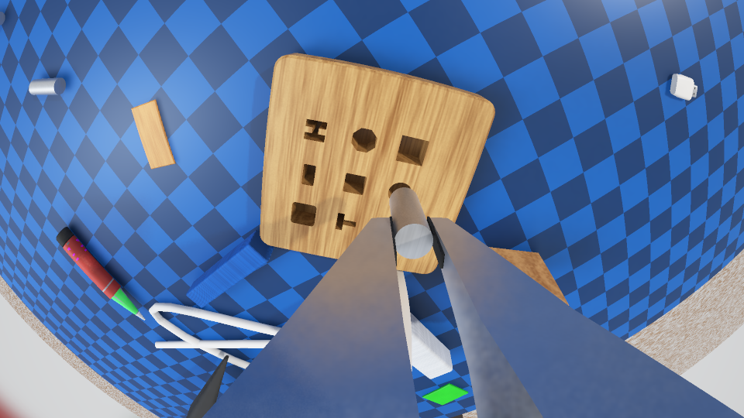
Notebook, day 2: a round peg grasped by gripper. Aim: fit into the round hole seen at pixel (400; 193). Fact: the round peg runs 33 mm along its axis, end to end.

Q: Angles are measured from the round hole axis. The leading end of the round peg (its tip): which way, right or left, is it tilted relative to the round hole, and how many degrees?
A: Left, 2°

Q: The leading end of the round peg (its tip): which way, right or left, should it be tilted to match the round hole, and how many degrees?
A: Right, 2°

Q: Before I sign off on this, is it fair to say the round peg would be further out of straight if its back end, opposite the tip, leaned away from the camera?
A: No

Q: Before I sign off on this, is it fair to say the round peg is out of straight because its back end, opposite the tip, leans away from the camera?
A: No

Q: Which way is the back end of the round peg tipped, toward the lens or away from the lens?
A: Toward the lens

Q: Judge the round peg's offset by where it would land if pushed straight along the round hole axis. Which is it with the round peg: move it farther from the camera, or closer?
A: Move it farther from the camera, 11.1 mm.

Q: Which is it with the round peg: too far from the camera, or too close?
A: Too close to the camera, 11.1 mm.
